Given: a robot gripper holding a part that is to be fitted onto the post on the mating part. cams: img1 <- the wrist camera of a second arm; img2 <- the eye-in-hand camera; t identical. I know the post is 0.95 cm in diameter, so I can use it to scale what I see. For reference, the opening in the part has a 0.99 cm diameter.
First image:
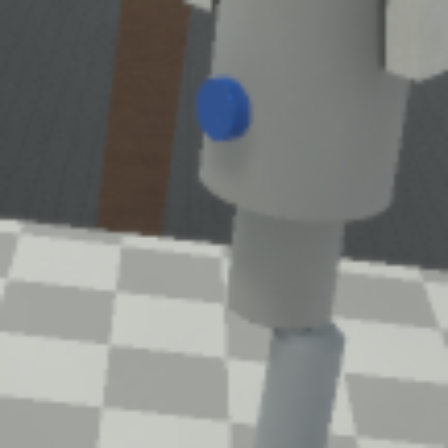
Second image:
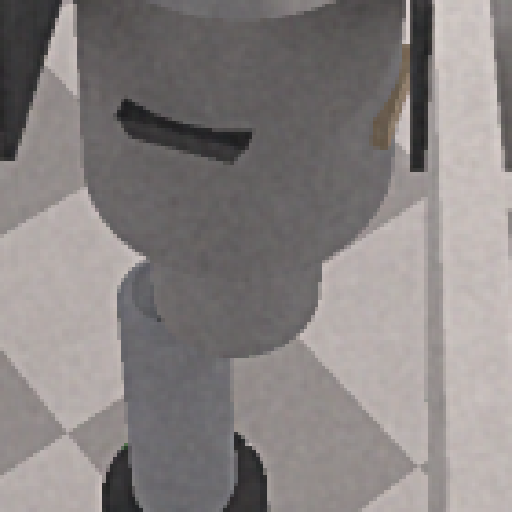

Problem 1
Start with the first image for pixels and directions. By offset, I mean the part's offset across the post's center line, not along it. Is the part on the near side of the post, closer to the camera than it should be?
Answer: No
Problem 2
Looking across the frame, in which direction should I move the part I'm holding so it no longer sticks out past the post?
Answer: To the right.
